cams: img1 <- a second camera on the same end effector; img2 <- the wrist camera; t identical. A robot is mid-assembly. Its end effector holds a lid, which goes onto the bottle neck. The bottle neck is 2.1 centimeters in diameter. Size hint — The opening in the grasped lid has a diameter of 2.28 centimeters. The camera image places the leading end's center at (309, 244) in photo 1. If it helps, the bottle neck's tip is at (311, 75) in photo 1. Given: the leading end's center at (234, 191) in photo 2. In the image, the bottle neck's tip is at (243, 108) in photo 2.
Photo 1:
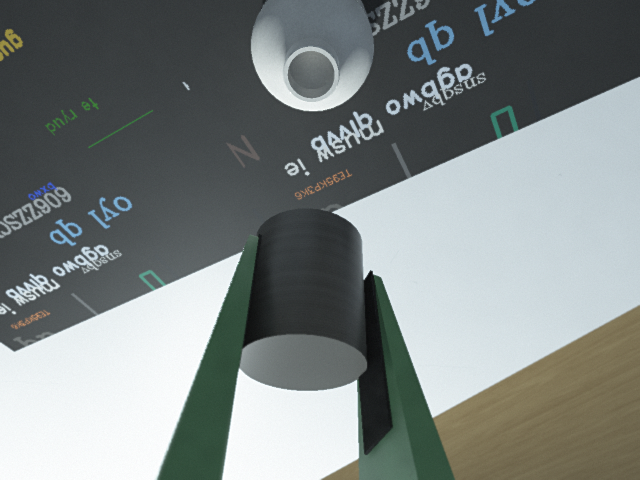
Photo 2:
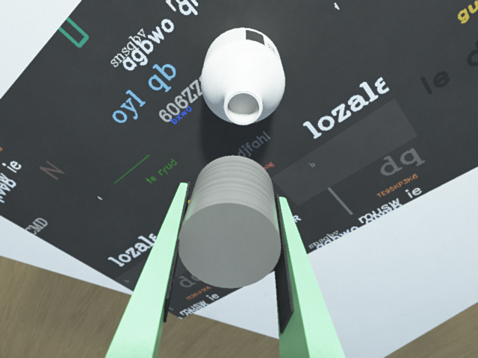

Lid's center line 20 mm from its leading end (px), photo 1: (304, 317)
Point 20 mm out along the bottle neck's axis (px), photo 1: (310, 95)
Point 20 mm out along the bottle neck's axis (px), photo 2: (243, 126)
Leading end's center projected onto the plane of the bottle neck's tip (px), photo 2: (236, 87)
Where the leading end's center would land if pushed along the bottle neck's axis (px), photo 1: (314, 107)

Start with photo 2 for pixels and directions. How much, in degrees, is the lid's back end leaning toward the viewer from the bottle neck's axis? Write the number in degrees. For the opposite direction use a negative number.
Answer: 13

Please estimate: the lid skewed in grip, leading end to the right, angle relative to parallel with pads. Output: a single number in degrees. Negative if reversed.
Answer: 4

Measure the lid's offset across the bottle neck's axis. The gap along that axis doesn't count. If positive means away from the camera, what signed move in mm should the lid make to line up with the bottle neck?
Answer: +11.7 mm

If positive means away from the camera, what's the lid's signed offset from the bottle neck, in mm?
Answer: -11.7 mm

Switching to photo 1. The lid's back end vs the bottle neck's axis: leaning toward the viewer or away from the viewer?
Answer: Away

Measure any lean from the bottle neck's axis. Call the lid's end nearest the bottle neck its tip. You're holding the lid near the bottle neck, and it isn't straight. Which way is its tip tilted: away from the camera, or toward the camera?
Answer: toward
